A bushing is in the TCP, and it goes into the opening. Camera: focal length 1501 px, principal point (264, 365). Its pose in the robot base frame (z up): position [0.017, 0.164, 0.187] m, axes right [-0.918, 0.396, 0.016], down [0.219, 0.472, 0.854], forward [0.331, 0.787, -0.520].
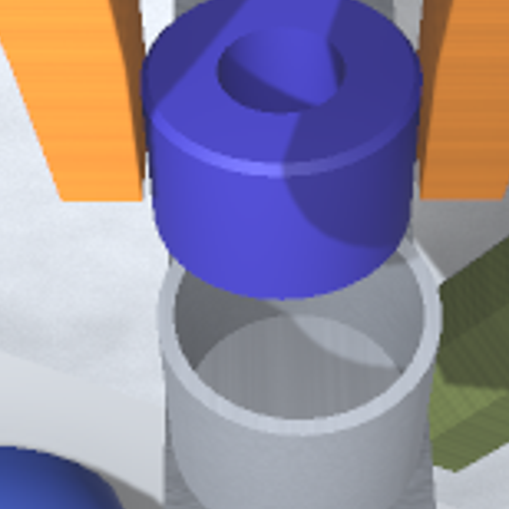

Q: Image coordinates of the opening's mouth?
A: (299, 310)
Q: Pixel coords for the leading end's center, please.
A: (282, 201)
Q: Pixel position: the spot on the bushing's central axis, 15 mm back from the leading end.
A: (281, 94)
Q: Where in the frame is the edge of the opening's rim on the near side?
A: (298, 419)
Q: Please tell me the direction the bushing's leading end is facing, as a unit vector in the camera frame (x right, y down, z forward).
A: [0.02, 0.61, 0.79]
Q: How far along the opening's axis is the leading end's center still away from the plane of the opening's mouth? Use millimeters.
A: 12.2 mm
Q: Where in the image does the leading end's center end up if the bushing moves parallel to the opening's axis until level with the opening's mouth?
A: (282, 267)
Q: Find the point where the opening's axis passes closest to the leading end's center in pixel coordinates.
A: (300, 245)
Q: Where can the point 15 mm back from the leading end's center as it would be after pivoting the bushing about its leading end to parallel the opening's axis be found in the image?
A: (282, 106)
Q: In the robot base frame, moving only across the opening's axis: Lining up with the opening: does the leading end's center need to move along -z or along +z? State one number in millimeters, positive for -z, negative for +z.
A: -5.8
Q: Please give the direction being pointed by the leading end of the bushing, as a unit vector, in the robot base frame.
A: [0.38, 0.92, 0.11]
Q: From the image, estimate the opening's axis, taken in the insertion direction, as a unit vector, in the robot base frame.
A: [0.39, 0.92, 0.00]
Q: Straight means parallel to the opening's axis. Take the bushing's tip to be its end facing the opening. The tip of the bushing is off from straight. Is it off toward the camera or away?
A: toward
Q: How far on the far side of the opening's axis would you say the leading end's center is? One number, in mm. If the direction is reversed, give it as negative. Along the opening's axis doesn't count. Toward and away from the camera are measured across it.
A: 5.7
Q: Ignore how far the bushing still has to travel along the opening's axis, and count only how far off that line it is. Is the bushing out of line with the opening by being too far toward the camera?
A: No
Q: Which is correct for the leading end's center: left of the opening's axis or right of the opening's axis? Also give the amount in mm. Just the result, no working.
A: Left, 1.9 mm
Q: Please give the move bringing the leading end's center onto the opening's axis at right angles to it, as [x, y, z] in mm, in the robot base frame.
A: [-1.6, 0.7, 5.8]
